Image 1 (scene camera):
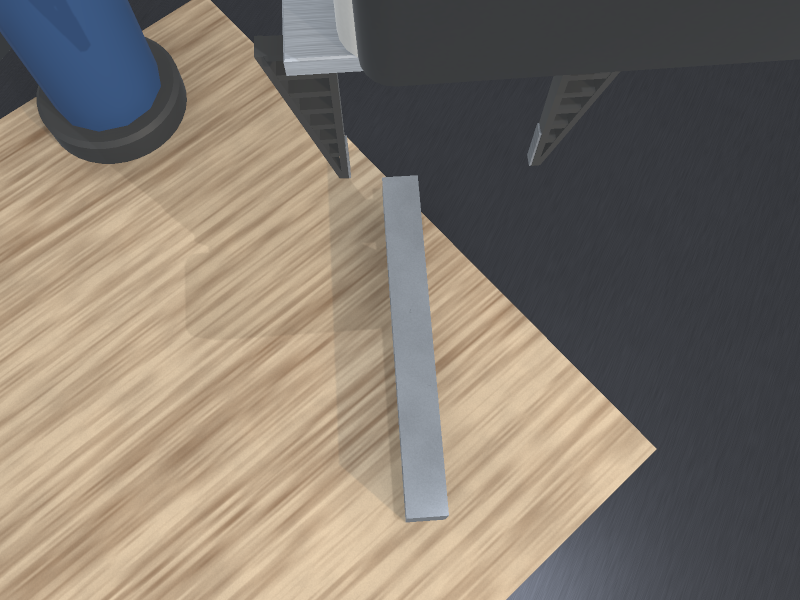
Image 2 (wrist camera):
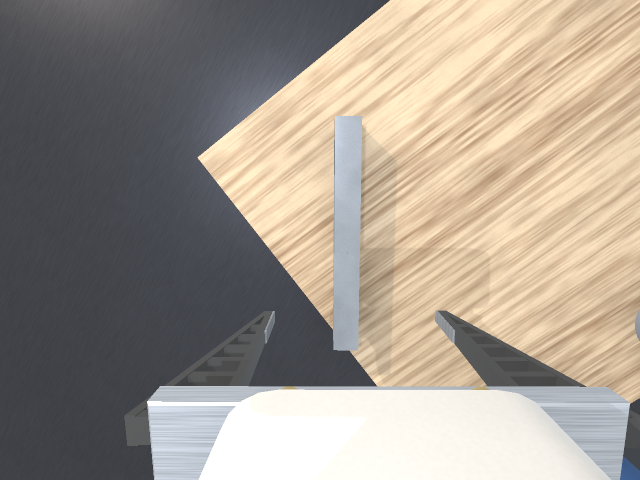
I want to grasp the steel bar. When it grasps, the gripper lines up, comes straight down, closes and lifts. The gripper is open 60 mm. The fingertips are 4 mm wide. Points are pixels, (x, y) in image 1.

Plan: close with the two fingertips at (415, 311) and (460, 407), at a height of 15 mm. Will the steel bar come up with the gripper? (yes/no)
no
